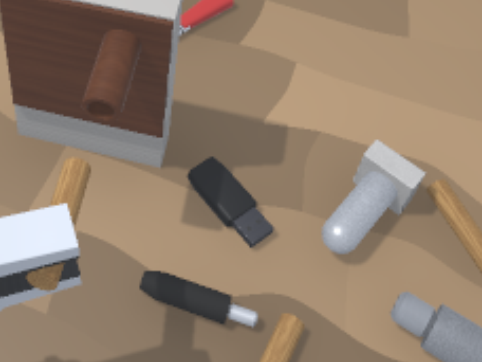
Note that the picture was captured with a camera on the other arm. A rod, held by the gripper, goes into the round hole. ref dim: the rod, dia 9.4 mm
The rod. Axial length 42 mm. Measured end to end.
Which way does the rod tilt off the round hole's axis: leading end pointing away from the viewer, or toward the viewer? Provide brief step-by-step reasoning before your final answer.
Leading end at (77, 166)
30 mm back along its center line: (52, 246)
If it were straight, that would be at (50, 251)
The difference has a component of 5.4 px toward the viewer
At about 1.36 px/mm, that's 5.4 / 1.36 = 4.0 mm
Its tail end leans asin(4.0 / 30) = 8° that way, so its leading end points away from the viewer
So: Away
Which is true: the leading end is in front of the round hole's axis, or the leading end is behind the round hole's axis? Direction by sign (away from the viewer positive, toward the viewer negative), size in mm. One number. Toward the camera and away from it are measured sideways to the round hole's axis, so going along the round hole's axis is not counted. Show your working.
Leading end at (77, 166), round hole at (101, 110)
Gap along the axis ≈ 22.6 mm
Pushed straight in, it lands at (95, 110)
Its miss has a component of 1.7 px away from the viewer
Scale that way ≈ 1.57 px/mm
Offset = 1.7 / 1.57 = 1.1 mm
So: +1.1
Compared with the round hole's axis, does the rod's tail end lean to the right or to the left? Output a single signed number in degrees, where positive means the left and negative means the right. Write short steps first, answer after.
Leading end at (77, 166)
30 mm back along its center line: (52, 246)
If it were straight, that would be at (50, 251)
The difference has a component of 0.9 px to the right
At about 3.31 px/mm, that's 0.9 / 3.31 = 0.3 mm
Its tail end leans asin(0.3 / 30) = 1° that way, so its leading end points to the left
So: -1
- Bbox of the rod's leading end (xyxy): [63, 157, 91, 176]
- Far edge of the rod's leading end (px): (74, 174)
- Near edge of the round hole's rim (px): (103, 102)
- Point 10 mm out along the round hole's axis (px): (93, 134)
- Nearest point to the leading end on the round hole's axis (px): (83, 167)
